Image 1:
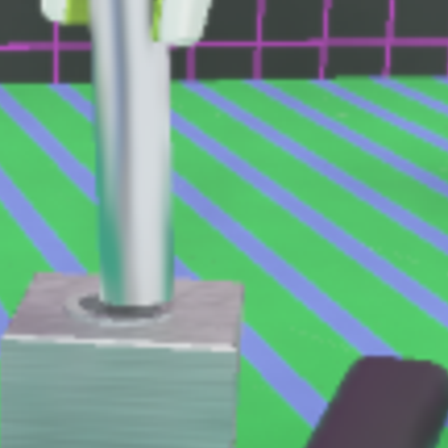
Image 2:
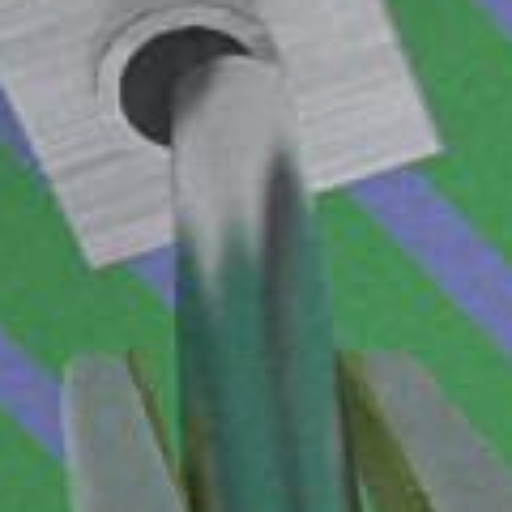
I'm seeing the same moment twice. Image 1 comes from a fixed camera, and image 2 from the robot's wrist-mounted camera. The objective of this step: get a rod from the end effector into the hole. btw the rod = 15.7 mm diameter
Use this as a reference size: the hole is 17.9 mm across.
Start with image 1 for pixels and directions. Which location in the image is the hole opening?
(119, 304)
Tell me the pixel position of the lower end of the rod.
(137, 297)
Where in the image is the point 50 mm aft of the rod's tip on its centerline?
(129, 51)
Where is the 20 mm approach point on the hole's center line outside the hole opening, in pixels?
(122, 210)
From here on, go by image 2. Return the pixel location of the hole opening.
(190, 89)
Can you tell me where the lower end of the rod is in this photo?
(234, 112)
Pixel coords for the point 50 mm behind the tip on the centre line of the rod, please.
(256, 357)
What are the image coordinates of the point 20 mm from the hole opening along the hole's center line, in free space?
(210, 176)
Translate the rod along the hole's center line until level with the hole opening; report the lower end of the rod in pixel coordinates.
(231, 101)
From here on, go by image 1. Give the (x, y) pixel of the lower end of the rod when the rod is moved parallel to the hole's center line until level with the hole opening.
(137, 309)
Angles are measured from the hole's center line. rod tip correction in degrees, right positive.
-4
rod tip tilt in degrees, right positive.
4
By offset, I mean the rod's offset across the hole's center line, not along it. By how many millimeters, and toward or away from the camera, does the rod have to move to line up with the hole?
3.9 mm away from the camera.
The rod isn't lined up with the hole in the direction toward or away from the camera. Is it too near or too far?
Too near
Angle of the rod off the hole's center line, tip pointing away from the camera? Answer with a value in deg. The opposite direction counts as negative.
-4
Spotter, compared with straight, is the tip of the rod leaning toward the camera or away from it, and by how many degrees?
Toward the camera, 4°
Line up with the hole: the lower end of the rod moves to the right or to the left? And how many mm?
Left, 3.7 mm
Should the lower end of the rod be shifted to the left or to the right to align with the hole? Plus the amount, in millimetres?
Left, 3.7 mm
